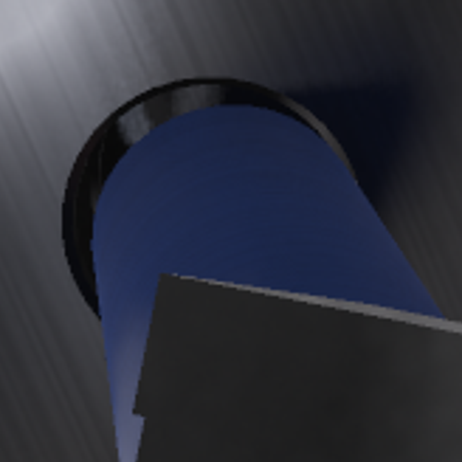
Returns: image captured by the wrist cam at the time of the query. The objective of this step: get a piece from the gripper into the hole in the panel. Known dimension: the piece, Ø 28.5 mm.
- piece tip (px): (228, 237)
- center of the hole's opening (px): (212, 226)
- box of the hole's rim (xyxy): [71, 86, 354, 361]
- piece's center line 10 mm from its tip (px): (240, 268)
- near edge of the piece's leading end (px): (258, 107)
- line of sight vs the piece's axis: 20°
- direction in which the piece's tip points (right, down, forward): [-0.13, -0.23, 0.97]
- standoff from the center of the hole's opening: 2.7 mm
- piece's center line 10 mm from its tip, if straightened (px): (223, 264)
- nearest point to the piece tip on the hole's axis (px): (210, 233)
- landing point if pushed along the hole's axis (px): (230, 230)

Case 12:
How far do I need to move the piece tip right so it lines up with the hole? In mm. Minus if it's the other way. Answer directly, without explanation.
-1.9

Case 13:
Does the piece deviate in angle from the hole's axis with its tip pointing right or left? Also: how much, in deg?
10° left

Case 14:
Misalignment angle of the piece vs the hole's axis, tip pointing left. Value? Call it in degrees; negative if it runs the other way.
10
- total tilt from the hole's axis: 10°
